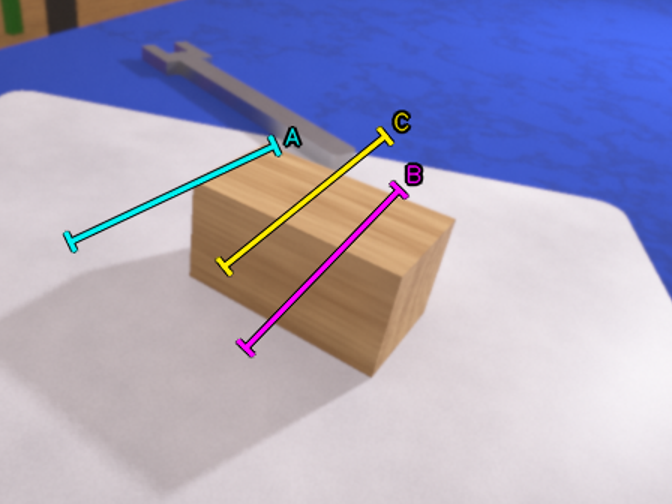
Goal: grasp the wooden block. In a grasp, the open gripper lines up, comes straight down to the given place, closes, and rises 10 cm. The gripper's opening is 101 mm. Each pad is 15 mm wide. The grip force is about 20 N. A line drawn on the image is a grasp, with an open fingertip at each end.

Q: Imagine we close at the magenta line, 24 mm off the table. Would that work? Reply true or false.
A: true
